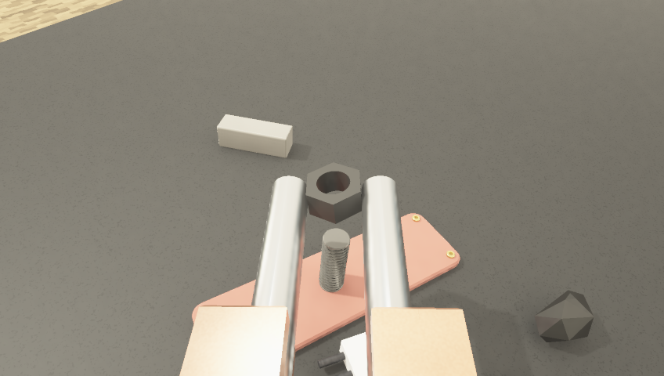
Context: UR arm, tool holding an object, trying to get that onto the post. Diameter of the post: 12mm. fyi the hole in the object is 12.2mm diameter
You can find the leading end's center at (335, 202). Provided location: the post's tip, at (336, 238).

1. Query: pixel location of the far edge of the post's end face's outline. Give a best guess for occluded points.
(337, 227)
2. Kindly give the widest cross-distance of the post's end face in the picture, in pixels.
27 px
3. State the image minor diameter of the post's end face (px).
21 px
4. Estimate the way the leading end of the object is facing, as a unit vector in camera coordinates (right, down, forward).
[0.10, 0.72, 0.68]
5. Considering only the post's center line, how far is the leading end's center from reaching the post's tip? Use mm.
25 mm
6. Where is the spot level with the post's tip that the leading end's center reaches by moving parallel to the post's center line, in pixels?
(331, 243)
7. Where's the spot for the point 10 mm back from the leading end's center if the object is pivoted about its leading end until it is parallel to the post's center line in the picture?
(338, 182)
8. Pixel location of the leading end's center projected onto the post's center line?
(341, 196)
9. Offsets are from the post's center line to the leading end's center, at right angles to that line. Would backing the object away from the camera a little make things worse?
No
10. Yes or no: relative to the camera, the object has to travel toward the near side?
No
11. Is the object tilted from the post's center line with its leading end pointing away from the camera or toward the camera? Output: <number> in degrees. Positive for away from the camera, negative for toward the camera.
+1
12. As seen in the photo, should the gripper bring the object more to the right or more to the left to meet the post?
It should bring it more to the right.
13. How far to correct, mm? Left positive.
-2 mm
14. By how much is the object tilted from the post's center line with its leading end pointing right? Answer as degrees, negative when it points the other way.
+10
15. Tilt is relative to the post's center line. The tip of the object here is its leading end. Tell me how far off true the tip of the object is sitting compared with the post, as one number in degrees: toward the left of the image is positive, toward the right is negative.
-10°
